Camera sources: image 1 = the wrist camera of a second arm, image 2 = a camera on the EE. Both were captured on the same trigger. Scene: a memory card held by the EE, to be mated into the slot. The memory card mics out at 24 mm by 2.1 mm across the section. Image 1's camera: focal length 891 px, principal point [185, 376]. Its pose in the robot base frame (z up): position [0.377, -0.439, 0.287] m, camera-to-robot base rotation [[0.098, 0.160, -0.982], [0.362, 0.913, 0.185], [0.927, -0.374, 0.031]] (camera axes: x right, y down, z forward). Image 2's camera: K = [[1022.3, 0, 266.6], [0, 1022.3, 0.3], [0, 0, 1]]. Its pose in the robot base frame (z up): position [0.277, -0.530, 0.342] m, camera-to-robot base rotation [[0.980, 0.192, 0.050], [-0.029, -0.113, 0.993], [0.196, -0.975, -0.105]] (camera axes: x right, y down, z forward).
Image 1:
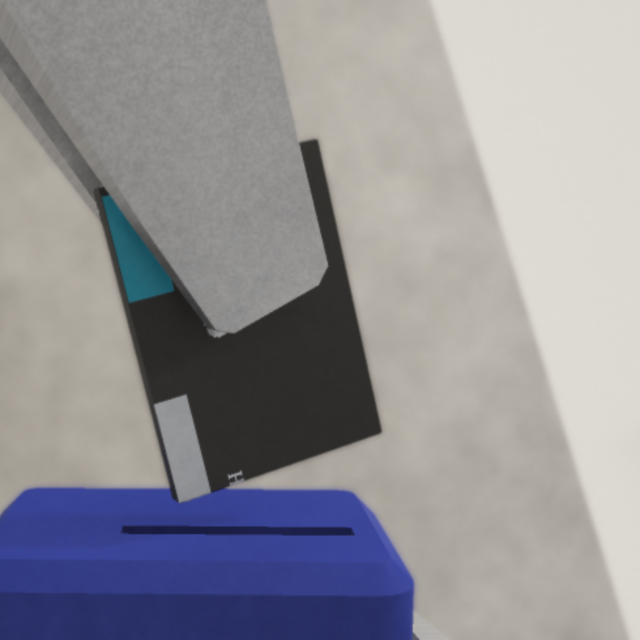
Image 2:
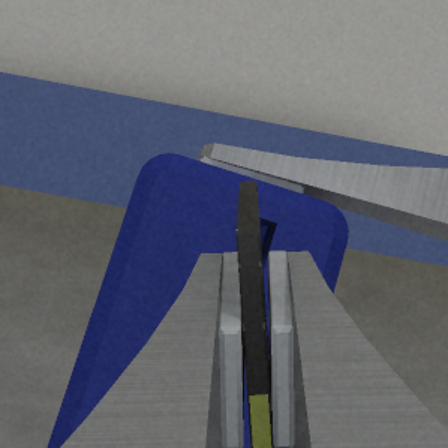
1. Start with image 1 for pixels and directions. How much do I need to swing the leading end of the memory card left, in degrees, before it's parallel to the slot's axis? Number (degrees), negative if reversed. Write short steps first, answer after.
Leading end at [281, 466]
10 mm back along its center line: [259, 374]
If it were straight, that would be at [282, 371]
The difference has a component of 23.6 px left
At about 9.75 px/mm, that's 23.6 / 9.75 = 2.4 mm
Its tail end leans asin(2.4 / 10) = 14° that way, so its leading end points right
Final answer: 14
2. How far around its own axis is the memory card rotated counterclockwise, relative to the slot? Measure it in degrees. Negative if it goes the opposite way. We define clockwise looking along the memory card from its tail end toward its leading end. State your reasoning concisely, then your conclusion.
Across its leading end, its midline runs from [176, 502] to [377, 432]
Matched to the slot, that would run from [169, 492] to [393, 439]
So it's rolled about 22° counterclockwise
Final answer: 22
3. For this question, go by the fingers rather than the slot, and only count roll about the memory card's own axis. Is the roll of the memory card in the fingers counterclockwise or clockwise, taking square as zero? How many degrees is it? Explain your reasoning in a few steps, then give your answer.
Across its leading end, its midline runs from [176, 502] to [377, 432]
Square in the fingers, that would run from [174, 501] to [380, 433]
So it's rolled about 3° counterclockwise
Final answer: Counterclockwise, 3°
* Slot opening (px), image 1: [236, 530]
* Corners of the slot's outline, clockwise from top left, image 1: [122, 525], [351, 527], [355, 535], [120, 533]
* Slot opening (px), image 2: [239, 313]
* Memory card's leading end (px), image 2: [255, 279]
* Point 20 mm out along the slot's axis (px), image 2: [252, 322]
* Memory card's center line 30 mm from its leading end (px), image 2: [256, 359]
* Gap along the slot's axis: 7.1 mm
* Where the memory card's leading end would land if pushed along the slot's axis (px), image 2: [250, 278]
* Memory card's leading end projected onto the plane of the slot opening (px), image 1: [279, 531]
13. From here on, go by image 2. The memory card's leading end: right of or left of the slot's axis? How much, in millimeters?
Right, 1.4 mm
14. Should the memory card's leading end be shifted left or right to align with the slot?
Left
